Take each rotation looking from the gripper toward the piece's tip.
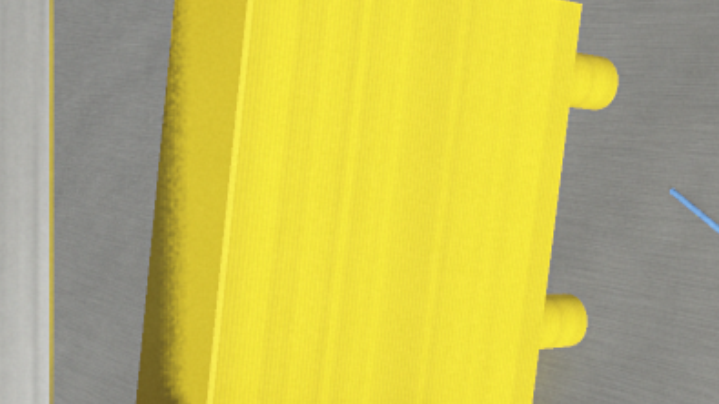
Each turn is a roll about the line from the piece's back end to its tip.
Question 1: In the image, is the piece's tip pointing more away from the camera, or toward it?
away
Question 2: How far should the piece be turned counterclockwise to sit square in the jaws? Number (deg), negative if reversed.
8
